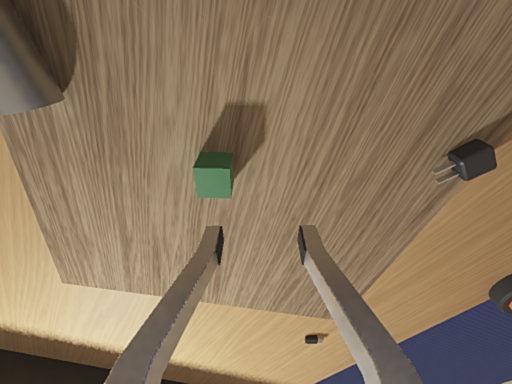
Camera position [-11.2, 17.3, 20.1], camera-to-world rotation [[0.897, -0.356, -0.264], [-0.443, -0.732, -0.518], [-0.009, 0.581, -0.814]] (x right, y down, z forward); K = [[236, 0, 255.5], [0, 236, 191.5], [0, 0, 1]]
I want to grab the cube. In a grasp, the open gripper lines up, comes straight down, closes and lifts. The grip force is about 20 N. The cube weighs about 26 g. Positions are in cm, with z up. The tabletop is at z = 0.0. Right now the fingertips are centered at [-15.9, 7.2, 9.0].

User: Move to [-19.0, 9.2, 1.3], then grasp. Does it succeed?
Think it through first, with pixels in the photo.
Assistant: Open fingertips: [193, 168] and [247, 167]
Their height above the table: 1.3 cm
Way in: clear.
The fingers overlap it by 1.7 cm from their tips.
Width at the pads: 3.1 cm
Once gripped, the pads press on it head-on.
Weight: about 26 g
Center of mass: [215, 174], 0.6 cm horizontally from the middle of where it's gripped
The pads can hold that.
Answer: Yes

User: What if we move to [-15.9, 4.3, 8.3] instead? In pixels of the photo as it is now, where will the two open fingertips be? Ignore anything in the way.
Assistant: [244, 251] and [310, 251]

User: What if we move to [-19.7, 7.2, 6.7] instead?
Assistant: [184, 226] and [247, 226]
